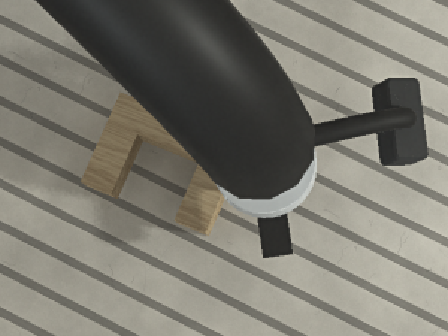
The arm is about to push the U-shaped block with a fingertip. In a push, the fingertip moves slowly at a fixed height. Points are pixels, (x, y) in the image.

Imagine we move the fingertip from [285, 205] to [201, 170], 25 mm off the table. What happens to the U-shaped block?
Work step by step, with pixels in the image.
In the image, it goes mostly left.
The center of mass is at [168, 157].
The push's line passes through the center of mass.
Pushing left, through the center of mass, slides it with almost no turn.
Answer: It slides along with almost no turn.
